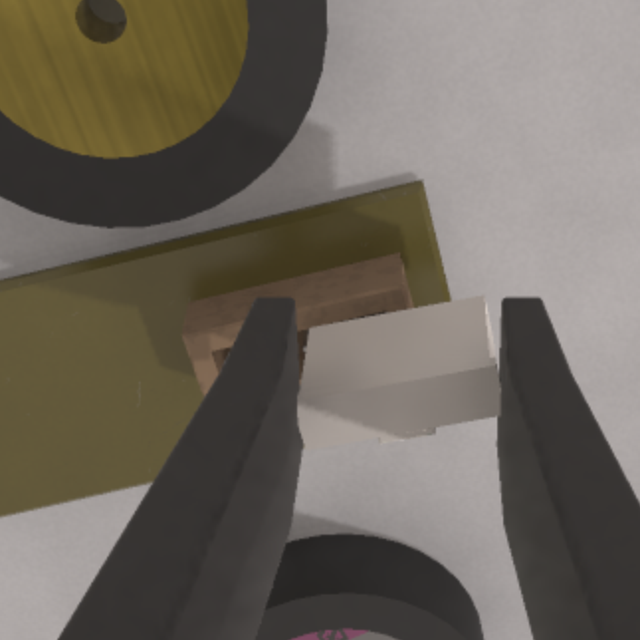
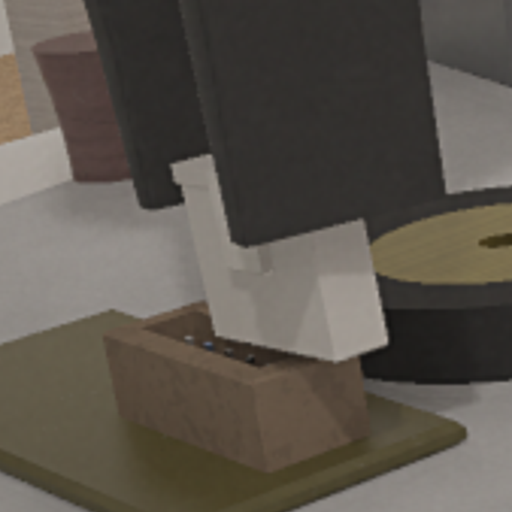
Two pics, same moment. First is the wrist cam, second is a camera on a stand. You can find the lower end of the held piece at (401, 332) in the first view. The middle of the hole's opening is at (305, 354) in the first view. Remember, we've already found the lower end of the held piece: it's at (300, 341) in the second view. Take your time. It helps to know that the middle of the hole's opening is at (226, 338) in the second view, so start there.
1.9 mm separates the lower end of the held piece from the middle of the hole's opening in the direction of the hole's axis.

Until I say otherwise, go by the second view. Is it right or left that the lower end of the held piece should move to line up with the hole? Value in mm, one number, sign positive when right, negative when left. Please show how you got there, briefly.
Leading end at (300, 341), hole at (226, 338)
Gap along the axis ≈ 1.9 mm
Pushed straight in, it lands at (302, 357)
Its miss has a component of 72.1 px right
Scale that way ≈ 9.21 px/mm
Offset = 72.1 / 9.21 = 7.8 mm
So: -7.8

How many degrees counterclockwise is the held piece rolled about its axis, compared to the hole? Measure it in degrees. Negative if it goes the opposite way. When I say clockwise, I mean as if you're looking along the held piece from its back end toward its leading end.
-1

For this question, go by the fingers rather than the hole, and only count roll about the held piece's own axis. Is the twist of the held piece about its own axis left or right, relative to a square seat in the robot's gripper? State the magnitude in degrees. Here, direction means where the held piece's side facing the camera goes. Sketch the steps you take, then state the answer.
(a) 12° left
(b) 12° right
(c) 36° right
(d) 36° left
Across its leading end, its midline runs from (274, 350) to (325, 332)
Square in the fingers, that would run from (271, 349) to (328, 333)
So it's rolled about 12° right
So: b

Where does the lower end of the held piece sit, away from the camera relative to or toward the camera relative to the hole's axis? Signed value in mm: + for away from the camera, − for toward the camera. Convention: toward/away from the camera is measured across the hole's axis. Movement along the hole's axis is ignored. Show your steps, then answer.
The second view: leading end at (300, 341), hole at (226, 338)
The first view: leading end at (401, 332), hole at (305, 354)
Let g be the gap along the axis, d the offset away from the second view's camera, and s the offset to the right in the second view
s ≈ 7.8 mm
In the second view it looks -1.6 mm out along the axis: 0.96 g + 0.3 d = -1.6
In the first view it looks 12.9 mm across the axis (right is positive): -0.97 d + 0.25 s = 12.9
Solving: g = 1.9 mm, d = -11.3 mm
So: -11.3

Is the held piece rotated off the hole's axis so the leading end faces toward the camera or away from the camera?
Toward

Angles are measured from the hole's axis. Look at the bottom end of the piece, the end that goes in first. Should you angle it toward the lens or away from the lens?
away
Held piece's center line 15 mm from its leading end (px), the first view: (399, 389)
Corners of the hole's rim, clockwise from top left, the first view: (210, 351), (386, 310), (399, 357), (226, 396)
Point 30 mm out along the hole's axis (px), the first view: (303, 475)
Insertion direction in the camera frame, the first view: [-0.07, -0.49, 0.87]
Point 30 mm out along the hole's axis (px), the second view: (177, 72)
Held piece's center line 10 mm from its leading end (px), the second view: (280, 251)
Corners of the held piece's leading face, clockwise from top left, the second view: (216, 338), (266, 321), (388, 344), (336, 363)
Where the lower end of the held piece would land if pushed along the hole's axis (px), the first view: (401, 325)
